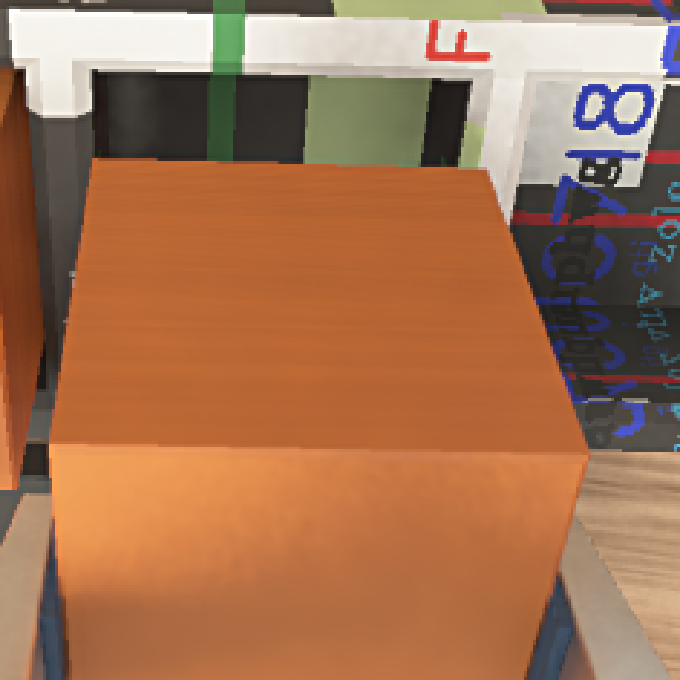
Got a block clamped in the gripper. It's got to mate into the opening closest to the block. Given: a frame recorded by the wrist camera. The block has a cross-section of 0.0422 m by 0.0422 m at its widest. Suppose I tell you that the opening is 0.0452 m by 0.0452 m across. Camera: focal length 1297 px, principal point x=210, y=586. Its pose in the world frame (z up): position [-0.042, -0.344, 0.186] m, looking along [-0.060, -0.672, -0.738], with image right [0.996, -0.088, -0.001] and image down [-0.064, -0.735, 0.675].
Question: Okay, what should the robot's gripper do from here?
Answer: It's lined up and straight, so push it straight in.
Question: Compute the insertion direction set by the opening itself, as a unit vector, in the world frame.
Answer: [0.00, 0.00, -1.00]
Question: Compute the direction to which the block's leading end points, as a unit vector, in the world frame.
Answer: [0.00, 0.00, -1.00]
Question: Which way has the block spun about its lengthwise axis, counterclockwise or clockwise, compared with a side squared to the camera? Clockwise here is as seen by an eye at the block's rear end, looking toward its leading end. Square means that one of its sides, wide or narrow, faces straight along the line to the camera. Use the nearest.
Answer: clockwise
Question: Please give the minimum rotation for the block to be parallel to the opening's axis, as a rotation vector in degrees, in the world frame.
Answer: [0, 0, 0]
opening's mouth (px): x=271, y=256
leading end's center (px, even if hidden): x=278, y=332
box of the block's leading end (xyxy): [98, 161, 480, 474]
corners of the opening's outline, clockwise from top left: x=89, y=76, x=475, y=85, x=423, y=406, x=101, y=399
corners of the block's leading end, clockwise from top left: x=98, y=161, x=480, y=171, x=427, y=474, x=109, y=468
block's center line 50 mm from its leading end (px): x=299, y=628
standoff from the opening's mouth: 18 mm
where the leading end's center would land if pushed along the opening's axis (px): x=273, y=256
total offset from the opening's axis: 0 mm
